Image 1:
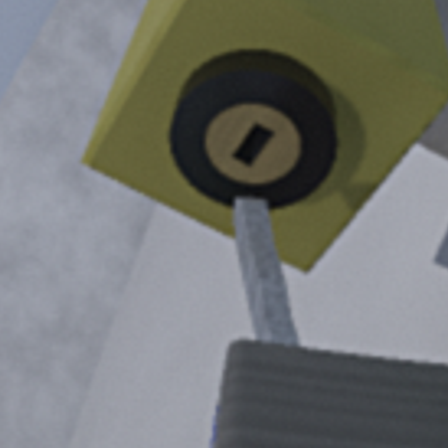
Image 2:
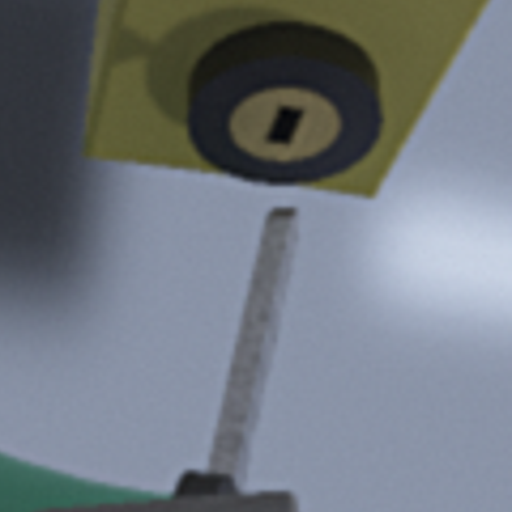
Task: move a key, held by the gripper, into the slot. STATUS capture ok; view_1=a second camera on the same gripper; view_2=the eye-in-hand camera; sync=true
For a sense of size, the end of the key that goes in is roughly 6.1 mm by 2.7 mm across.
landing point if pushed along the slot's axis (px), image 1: [253, 144]
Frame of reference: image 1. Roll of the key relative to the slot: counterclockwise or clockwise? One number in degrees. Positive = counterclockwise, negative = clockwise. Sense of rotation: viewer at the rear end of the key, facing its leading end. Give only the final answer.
21
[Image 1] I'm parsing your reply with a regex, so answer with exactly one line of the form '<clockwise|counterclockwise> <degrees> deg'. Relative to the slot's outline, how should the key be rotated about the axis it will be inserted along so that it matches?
clockwise 21 deg
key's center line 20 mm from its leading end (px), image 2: [250, 372]
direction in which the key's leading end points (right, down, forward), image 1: [-0.21, -0.44, 0.87]
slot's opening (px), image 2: [284, 125]
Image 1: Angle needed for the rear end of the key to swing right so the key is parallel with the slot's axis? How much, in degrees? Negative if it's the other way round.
-12
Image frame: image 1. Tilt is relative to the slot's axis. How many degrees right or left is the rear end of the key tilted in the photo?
12° right.
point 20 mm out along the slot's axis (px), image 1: [240, 244]
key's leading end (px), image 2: [286, 212]
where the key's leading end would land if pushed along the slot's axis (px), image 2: [284, 125]
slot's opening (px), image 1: [252, 144]
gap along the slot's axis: 0.0128 m
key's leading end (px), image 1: [246, 204]
